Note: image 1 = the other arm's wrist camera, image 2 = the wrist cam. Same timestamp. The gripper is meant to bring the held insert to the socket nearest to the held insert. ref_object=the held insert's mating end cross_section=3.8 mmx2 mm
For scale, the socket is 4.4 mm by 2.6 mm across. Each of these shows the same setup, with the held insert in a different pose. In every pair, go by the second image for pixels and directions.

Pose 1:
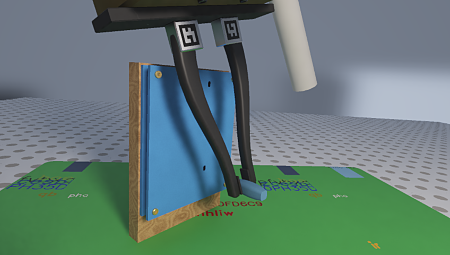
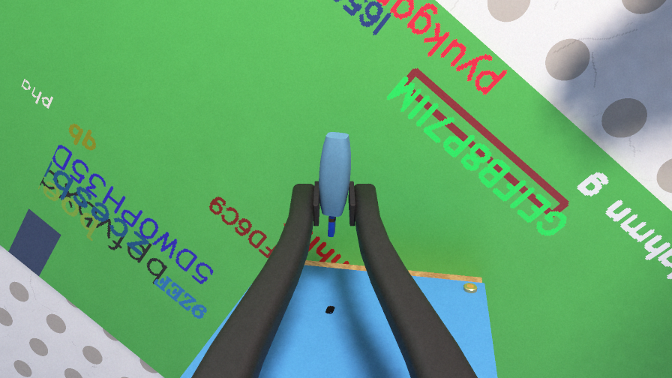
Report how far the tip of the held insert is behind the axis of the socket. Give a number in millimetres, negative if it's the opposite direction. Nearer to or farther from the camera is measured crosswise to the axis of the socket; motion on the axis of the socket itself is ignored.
1.1
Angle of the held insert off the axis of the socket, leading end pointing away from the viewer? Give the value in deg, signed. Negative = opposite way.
3
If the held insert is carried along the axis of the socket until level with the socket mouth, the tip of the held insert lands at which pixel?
(334, 307)

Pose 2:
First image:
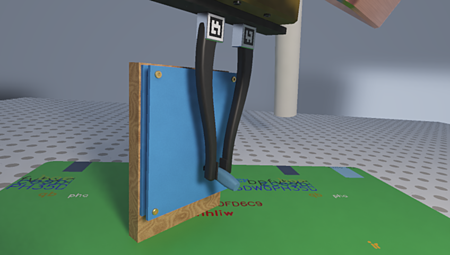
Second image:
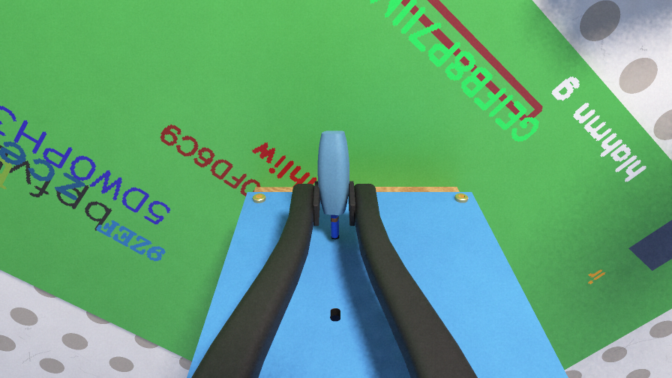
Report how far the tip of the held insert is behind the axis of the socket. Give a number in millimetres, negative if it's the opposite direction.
-3.6
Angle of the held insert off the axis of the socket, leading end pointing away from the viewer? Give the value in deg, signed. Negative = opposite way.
-15
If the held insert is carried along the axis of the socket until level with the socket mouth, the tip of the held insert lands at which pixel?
(335, 241)

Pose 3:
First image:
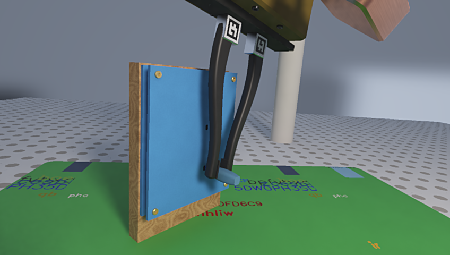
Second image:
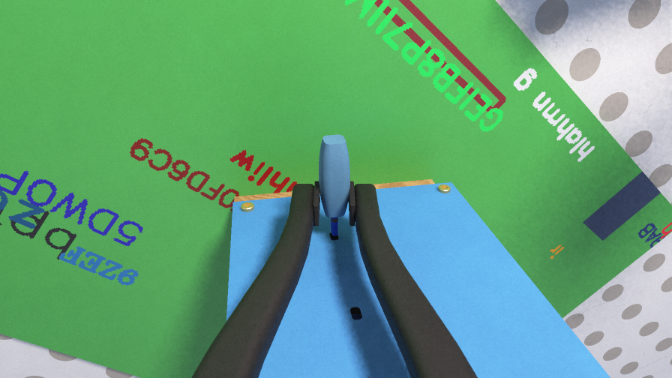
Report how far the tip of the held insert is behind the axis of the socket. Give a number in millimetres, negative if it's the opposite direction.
-0.2
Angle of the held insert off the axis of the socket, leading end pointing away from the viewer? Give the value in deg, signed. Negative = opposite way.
0
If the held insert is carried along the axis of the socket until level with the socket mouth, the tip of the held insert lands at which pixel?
(334, 236)

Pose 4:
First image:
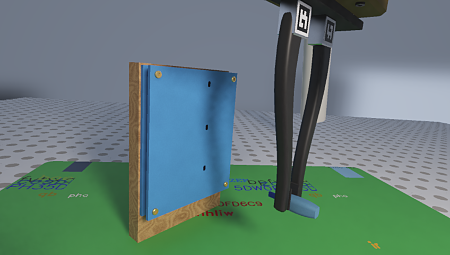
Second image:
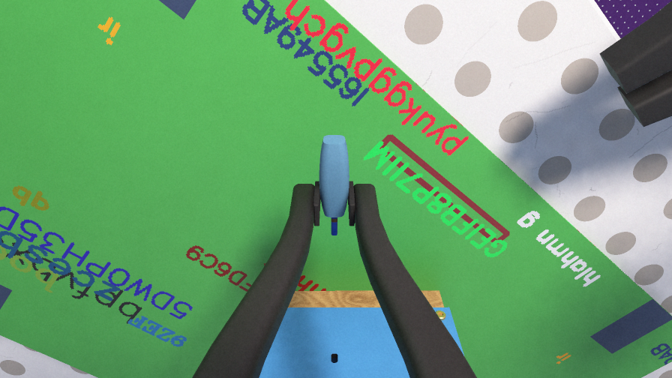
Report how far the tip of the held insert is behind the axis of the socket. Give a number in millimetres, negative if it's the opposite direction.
0.0
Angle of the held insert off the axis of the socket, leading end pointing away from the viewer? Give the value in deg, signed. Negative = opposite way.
0
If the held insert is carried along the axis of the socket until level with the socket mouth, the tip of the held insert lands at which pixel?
(334, 358)

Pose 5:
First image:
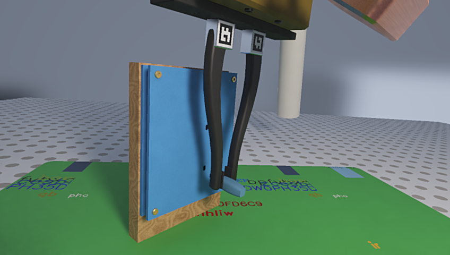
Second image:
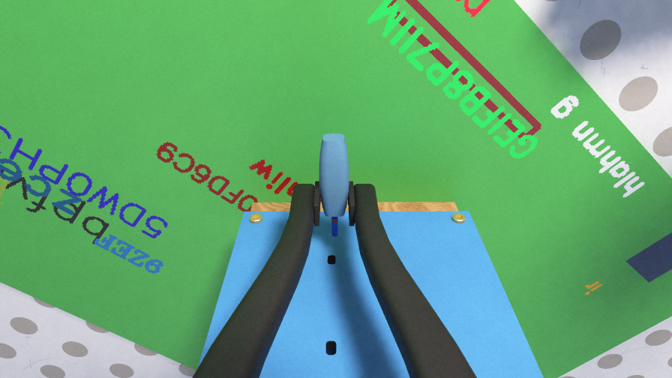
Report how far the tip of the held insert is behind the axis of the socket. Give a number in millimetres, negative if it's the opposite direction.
3.5
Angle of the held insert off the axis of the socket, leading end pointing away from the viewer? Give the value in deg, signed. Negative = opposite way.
-6
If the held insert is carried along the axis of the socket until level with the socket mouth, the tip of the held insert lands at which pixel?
(334, 252)

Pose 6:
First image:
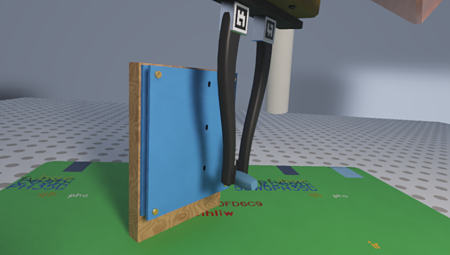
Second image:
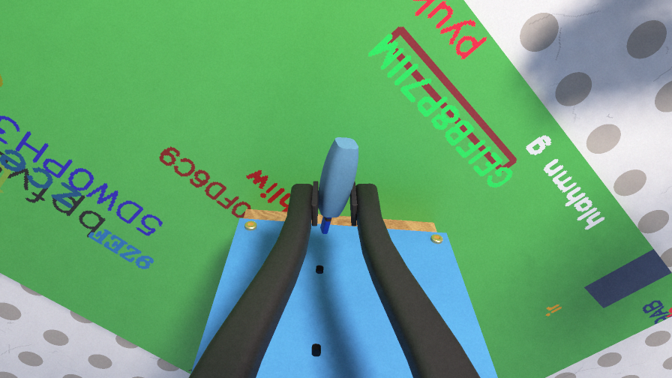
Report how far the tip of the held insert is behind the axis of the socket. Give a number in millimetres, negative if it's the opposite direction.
-2.9
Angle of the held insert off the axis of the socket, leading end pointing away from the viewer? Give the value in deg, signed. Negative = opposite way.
2
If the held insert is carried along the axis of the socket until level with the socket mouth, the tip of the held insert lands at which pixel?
(319, 275)
